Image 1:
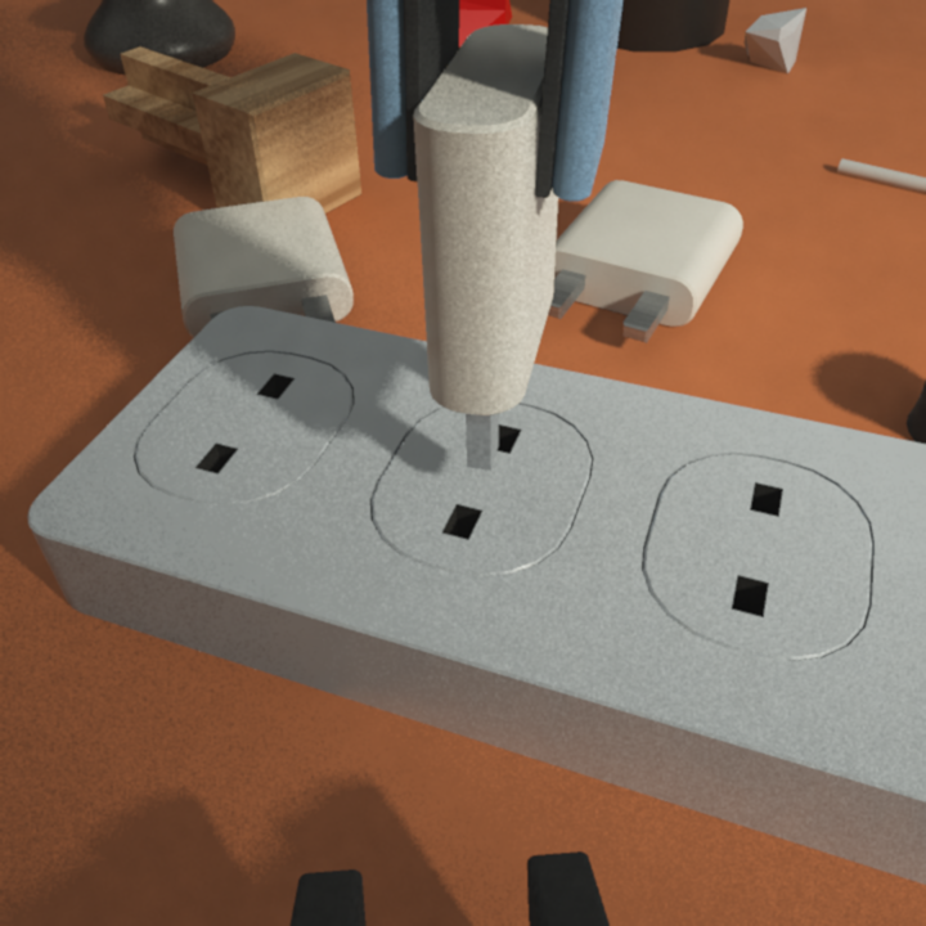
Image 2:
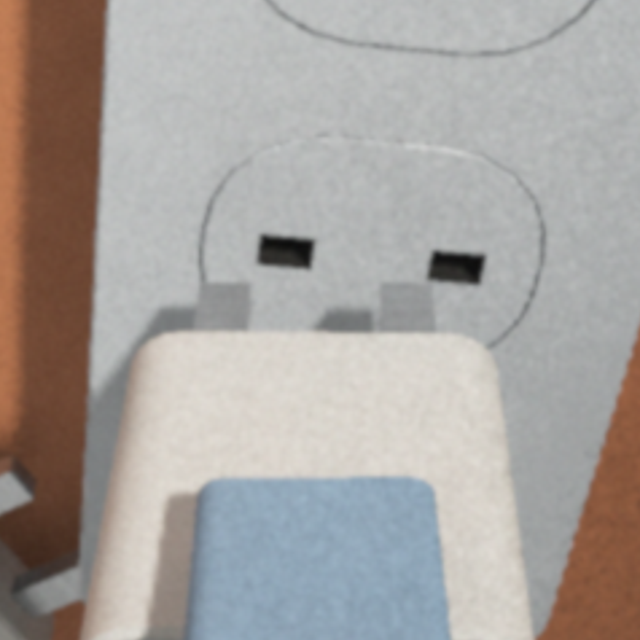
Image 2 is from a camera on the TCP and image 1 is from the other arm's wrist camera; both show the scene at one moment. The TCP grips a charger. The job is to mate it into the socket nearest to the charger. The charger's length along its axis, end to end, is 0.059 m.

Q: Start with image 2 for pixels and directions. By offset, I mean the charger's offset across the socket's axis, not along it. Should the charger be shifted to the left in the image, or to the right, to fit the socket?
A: It should be shifted to the right.
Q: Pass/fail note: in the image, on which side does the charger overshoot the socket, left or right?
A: Left
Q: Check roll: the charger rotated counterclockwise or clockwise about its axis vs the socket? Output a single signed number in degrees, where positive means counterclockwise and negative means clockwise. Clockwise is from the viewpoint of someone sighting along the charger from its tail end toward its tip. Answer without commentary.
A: +7.5
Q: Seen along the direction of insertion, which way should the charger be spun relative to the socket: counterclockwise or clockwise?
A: It should be spun clockwise.
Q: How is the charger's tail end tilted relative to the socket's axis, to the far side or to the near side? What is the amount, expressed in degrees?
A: Far side, 0.8°
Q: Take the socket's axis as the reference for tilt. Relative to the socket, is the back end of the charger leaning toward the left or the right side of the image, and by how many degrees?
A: Toward the left side, 2.1 degrees
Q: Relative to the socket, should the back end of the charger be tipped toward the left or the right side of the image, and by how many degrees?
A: Toward the right side, 2.1 degrees
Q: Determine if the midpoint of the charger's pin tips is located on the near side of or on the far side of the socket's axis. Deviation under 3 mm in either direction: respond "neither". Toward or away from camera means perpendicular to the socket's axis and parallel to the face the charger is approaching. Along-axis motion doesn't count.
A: neither
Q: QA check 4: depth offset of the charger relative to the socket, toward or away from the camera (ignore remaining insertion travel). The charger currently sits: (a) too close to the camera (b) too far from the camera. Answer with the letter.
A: a
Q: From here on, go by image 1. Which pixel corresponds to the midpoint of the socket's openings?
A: (484, 478)
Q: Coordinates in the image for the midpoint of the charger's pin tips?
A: (495, 418)
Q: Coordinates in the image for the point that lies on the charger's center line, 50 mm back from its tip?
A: (496, 136)
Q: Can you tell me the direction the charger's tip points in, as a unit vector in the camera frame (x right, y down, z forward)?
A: [0.02, 0.76, 0.66]
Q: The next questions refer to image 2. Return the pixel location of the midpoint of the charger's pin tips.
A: (315, 293)
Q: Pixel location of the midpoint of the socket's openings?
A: (371, 260)
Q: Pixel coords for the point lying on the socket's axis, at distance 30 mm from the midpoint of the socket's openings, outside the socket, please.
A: (385, 414)
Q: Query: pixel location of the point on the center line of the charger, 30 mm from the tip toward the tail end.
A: (311, 463)
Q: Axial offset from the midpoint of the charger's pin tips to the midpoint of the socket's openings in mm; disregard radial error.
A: 7.8 mm
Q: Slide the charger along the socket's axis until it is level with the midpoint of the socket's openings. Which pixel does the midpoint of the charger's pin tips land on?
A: (314, 257)
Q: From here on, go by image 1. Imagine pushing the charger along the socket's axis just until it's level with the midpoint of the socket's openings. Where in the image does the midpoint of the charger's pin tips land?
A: (495, 451)
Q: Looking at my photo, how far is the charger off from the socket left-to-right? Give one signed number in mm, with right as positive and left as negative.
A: +2.0 mm
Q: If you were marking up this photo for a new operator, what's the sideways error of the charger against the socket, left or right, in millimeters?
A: Right, 2.0 mm
